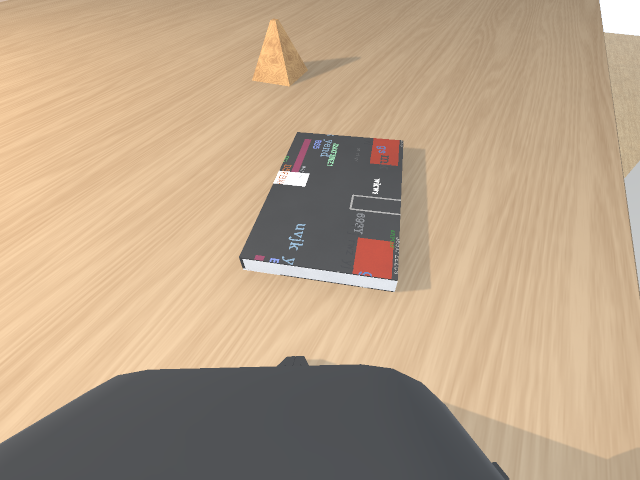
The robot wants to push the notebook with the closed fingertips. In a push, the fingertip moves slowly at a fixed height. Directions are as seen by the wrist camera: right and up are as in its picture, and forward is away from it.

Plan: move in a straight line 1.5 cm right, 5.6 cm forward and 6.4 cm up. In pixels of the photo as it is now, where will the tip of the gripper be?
(325, 232)

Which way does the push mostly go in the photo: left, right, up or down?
up

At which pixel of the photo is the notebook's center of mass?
(335, 195)

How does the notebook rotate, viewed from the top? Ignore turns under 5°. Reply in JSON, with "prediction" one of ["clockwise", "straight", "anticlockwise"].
{"prediction": "straight"}

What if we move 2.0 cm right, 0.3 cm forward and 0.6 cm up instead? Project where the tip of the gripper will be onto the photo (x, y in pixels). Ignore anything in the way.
(336, 346)

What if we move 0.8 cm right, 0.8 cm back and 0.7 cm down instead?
(310, 381)
